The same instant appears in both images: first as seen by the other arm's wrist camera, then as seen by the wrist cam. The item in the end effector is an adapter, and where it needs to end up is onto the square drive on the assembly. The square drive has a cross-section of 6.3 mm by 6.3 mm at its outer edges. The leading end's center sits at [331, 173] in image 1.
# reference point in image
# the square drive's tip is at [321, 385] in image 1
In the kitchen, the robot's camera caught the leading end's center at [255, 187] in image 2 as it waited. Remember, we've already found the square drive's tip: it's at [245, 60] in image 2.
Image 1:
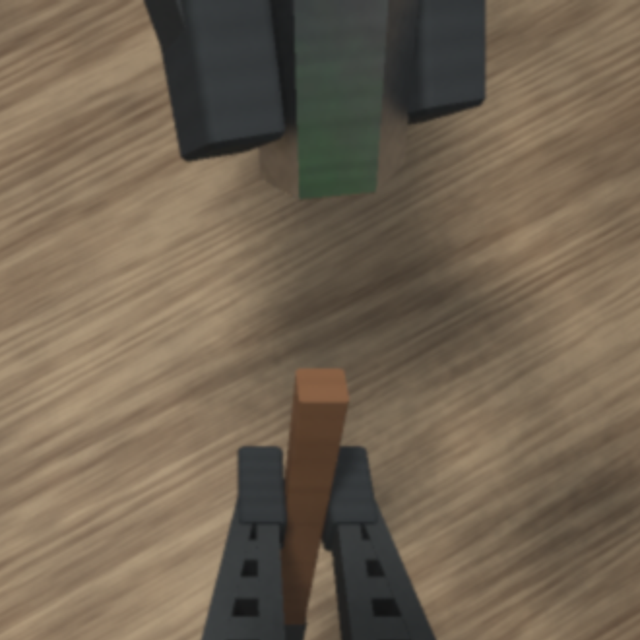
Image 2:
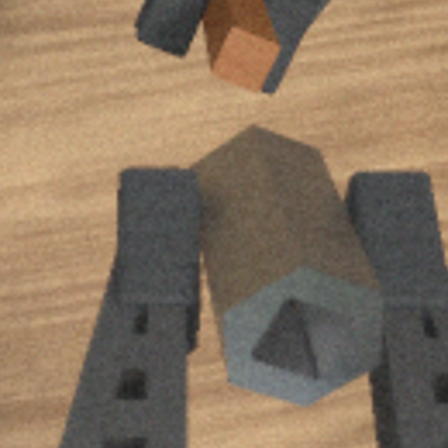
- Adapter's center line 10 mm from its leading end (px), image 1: [332, 59]
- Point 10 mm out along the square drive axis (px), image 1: [331, 319]
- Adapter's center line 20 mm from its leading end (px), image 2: [294, 309]
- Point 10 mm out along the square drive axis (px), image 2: [253, 89]
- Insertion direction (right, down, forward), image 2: [0.01, -0.45, 0.89]
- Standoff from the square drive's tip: 24 mm
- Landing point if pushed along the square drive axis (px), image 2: [237, 102]
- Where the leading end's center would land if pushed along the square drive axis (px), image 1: [308, 359]
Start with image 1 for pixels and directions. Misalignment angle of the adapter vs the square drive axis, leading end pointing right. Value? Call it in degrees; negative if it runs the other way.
7
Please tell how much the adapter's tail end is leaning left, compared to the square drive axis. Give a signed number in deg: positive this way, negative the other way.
7
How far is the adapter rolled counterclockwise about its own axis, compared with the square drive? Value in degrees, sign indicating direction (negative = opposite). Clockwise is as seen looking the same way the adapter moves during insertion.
-1
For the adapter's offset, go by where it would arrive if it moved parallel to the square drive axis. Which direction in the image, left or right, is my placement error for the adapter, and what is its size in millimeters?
Left, 2 mm
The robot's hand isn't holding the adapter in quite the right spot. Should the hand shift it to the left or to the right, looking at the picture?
It should shift it to the right.
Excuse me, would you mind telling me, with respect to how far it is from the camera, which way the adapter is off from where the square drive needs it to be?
Too far from the camera
